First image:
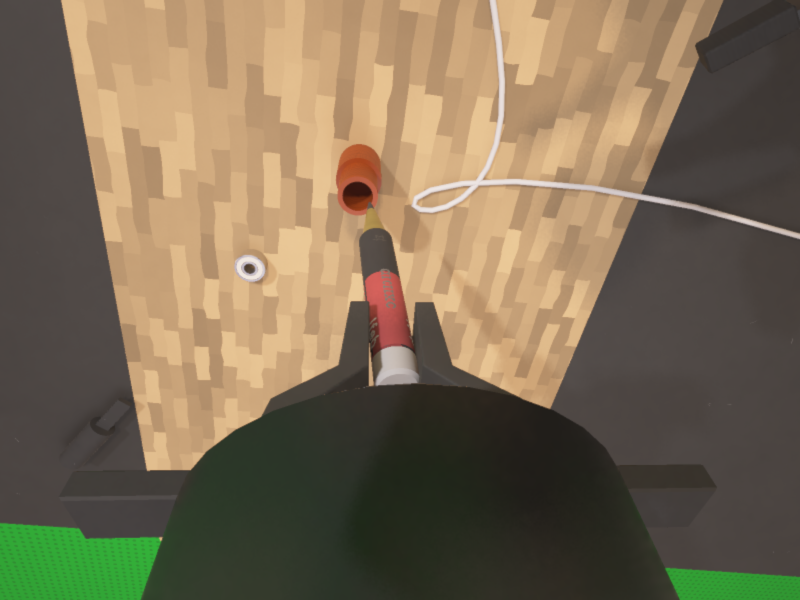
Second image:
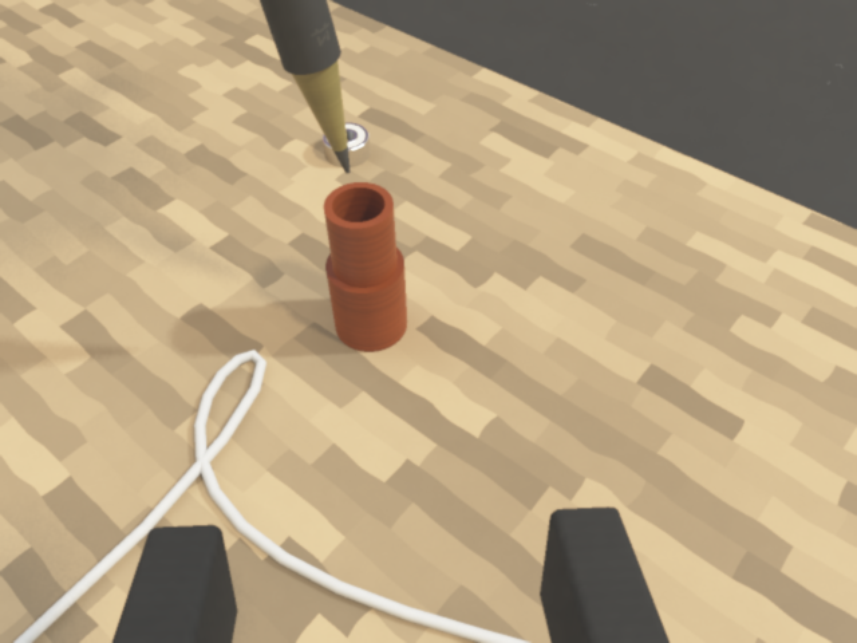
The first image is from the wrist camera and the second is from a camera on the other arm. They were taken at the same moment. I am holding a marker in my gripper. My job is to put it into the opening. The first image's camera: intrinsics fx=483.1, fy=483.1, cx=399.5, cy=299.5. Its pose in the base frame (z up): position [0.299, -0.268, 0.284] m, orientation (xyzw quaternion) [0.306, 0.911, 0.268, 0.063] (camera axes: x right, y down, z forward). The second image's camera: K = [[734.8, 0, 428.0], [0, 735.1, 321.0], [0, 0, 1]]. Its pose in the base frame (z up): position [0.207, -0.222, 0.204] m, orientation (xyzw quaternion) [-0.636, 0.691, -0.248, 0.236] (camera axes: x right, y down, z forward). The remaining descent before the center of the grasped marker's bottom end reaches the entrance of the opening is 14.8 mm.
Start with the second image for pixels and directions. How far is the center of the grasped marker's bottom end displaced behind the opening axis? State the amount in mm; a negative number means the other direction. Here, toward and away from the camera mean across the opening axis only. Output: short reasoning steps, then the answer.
The second image: leading end at (347, 172), opening at (358, 204)
The first image: leading end at (369, 203), opening at (357, 196)
Let g be the gap along the axis, d the offset away from the second image's camera, and s the offset to the right in the second image
s ≈ -1.6 mm
In the second image it looks 7.6 mm out along the axis: 0.76 g + 0.65 d = 7.6
In the first image it looks 5.1 mm across the axis (right is positive): -0.69 d - 0.72 s = 5.1
Solving: g = 14.9 mm, d = -5.7 mm
Answer: -5.7

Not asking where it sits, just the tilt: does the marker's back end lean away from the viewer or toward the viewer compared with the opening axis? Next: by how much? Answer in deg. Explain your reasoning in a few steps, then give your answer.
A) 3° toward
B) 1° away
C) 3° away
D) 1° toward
If it were straight, the marker would be seen about 52° from end-on
It's seen about 55° from end-on
Its back end leans 55 - 52 = 3° away from the viewer, so its leading end points toward the viewer
Answer: C

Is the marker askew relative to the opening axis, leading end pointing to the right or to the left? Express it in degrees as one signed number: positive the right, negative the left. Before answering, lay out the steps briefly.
Leading end at (347, 172)
30 mm back along its center line: (310, 52)
If it were straight, that would be at (333, 51)
The difference has a component of 23.8 px to the left
At about 5.04 px/mm, that's 23.8 / 5.04 = 4.7 mm
Its back end leans asin(4.7 / 30) = 9° that way, so its leading end points to the right
Answer: +9
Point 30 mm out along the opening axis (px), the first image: (355, 223)
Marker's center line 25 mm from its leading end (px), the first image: (374, 236)
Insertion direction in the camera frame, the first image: [-0.05, -0.53, 0.85]
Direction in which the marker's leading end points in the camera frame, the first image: [-0.12, -0.64, 0.76]
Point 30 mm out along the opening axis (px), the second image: (347, 100)
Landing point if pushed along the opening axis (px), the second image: (353, 220)
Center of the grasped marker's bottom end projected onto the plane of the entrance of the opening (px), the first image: (369, 191)

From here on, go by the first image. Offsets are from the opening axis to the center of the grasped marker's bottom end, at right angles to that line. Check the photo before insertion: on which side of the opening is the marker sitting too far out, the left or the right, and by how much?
The right, 5.2 mm

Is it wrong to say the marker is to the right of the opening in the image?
No
